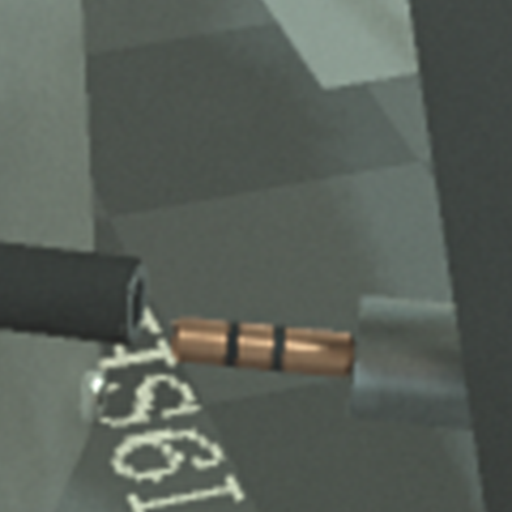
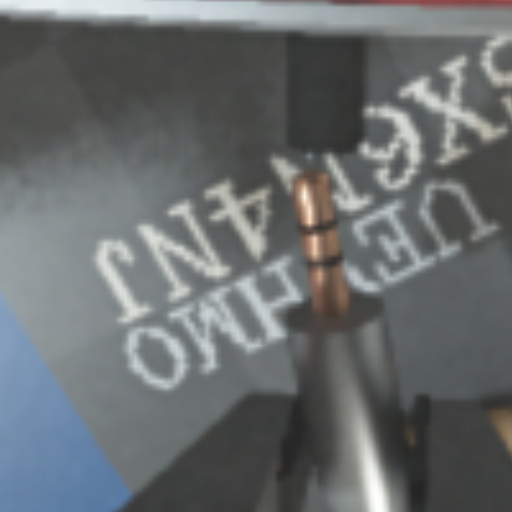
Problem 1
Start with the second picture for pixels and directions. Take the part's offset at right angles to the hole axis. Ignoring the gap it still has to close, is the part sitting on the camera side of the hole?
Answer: No

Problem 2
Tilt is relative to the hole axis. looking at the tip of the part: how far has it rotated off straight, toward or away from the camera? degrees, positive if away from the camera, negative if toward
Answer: -4°

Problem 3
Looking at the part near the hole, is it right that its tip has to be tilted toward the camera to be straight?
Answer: No

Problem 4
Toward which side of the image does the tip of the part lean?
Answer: Left

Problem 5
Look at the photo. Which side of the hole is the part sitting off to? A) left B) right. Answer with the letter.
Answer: A

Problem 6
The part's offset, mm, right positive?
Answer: -1.5 mm

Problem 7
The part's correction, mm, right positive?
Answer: 1.5 mm
